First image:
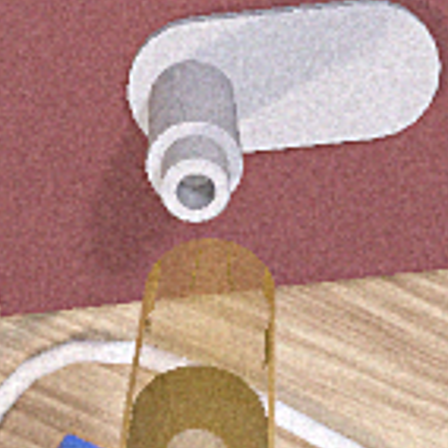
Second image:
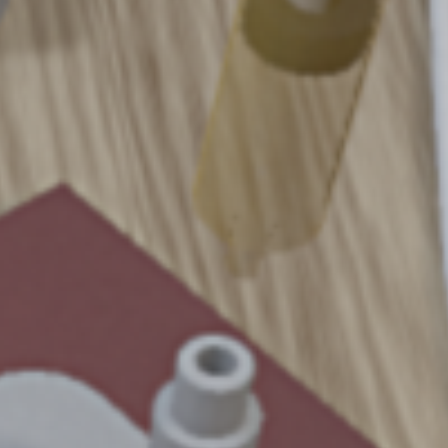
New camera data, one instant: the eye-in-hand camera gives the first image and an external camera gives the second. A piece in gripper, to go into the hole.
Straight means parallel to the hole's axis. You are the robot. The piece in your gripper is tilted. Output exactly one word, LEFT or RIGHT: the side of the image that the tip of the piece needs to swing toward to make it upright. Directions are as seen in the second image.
RIGHT

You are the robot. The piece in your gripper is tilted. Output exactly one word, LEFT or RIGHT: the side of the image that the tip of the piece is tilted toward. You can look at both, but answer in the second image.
LEFT

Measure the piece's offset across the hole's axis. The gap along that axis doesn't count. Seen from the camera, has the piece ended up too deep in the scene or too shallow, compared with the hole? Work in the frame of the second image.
Too deep

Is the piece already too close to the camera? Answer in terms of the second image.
No

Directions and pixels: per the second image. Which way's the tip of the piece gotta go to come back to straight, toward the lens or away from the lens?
Toward

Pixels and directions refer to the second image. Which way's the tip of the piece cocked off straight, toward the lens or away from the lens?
Away
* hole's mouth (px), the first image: (195, 191)
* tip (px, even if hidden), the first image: (213, 255)
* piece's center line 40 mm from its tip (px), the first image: (198, 426)
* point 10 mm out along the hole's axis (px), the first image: (197, 222)
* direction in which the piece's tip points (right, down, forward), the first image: [0.02, -0.38, 0.92]
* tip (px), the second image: (242, 267)
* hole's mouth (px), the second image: (216, 361)
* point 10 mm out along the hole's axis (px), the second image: (226, 304)
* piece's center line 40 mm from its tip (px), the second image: (305, 28)
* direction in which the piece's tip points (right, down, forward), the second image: [-0.08, 0.58, 0.81]
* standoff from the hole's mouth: 13 mm
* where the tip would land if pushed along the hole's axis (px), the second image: (229, 340)
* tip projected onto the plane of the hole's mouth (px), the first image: (211, 214)

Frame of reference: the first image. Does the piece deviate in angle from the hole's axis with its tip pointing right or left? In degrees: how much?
right, 4°

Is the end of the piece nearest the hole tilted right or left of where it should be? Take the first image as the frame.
right
